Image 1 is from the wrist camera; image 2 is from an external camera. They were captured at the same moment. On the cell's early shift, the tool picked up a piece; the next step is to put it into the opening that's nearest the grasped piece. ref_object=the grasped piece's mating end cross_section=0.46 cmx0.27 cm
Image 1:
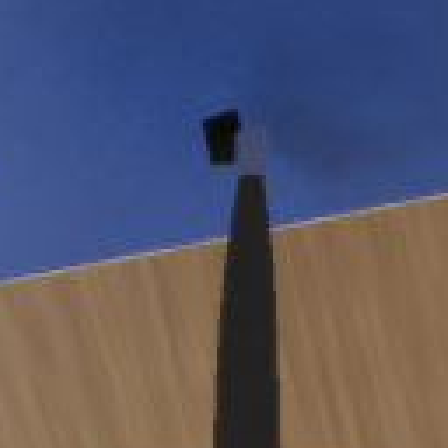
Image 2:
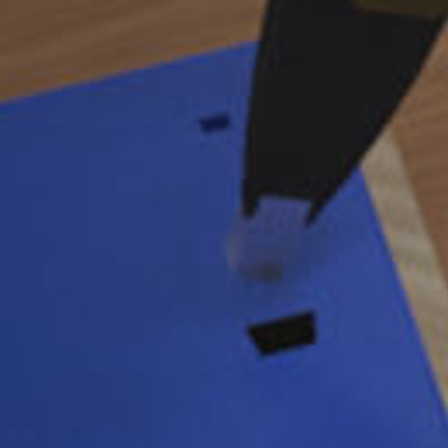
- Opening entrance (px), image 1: (224, 138)
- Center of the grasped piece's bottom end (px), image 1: (252, 144)
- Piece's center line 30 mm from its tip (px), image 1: (249, 410)
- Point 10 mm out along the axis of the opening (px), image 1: (232, 179)
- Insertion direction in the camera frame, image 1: [0.04, -0.37, 0.93]
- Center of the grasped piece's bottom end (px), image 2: (253, 266)
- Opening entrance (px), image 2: (284, 334)
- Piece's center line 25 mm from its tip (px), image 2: (342, 41)
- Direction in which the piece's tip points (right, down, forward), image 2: [-0.35, 0.47, 0.81]
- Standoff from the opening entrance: 5.3 mm
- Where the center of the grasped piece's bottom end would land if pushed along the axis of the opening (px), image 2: (263, 315)
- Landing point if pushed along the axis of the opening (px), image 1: (247, 123)
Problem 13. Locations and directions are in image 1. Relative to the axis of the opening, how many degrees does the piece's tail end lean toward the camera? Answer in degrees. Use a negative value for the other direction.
-21
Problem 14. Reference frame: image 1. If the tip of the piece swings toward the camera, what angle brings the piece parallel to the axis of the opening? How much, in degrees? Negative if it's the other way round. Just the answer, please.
-21
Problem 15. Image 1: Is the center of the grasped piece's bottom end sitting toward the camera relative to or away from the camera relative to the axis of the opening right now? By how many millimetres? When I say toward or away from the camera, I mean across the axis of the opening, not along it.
Toward, 1.0 mm
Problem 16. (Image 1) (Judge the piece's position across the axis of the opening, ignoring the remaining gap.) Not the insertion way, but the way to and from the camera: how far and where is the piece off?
1.0 mm too close to the camera
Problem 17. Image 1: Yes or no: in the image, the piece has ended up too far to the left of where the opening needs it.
No
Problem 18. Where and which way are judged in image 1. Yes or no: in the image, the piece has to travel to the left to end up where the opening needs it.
Yes
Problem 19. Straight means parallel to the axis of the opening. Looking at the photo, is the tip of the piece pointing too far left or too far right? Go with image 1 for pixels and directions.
It's pointing too far right.
